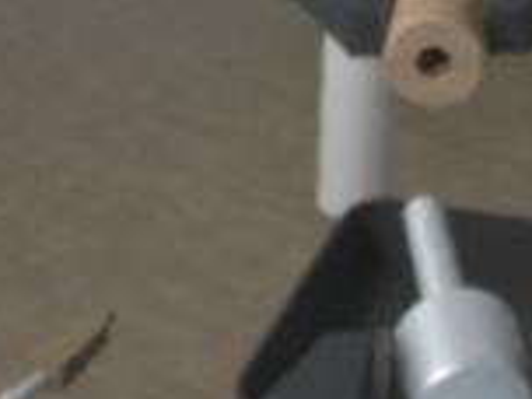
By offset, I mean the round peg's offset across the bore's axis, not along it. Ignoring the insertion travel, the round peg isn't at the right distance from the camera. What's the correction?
Bring it closer to the camera.
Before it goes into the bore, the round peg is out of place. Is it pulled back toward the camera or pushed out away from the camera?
Pushed out
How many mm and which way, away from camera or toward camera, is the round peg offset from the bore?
4.9 mm away from the camera.
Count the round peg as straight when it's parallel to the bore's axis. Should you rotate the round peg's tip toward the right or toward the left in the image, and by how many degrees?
Toward the right, 12°
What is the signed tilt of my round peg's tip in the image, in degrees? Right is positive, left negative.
-12°
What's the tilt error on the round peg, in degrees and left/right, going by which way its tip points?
12° left
